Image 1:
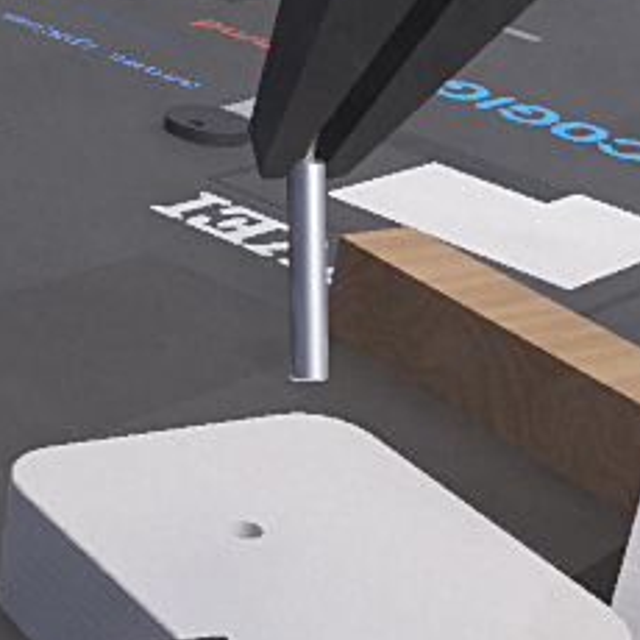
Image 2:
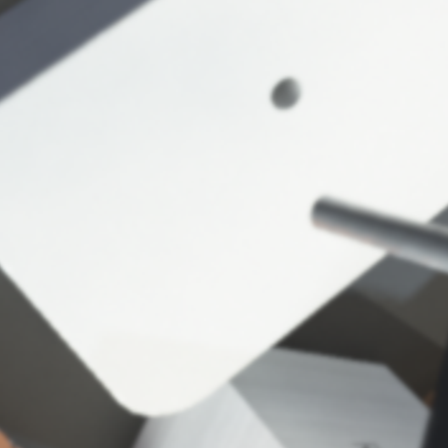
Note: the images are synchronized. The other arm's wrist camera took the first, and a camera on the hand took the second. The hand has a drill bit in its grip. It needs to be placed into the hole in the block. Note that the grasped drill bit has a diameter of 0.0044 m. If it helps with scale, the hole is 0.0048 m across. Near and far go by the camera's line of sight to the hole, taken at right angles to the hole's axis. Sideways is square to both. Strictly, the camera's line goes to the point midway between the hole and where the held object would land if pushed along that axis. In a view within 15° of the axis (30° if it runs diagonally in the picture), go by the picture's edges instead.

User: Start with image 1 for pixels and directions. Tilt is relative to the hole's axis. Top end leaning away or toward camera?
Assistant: away
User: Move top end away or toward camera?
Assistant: toward
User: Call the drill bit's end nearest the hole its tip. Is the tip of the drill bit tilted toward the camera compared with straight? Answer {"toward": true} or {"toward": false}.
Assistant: {"toward": true}
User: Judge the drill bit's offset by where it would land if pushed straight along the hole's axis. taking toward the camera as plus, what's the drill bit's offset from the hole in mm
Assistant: +7.9 mm
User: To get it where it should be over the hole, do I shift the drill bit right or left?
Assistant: left
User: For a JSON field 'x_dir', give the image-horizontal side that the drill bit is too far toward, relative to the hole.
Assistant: right
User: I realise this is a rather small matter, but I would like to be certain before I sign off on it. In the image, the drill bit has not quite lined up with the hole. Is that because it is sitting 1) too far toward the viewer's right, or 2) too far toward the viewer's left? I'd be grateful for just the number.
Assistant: 1
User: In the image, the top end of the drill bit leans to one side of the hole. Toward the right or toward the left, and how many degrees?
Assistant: Toward the left, 11°
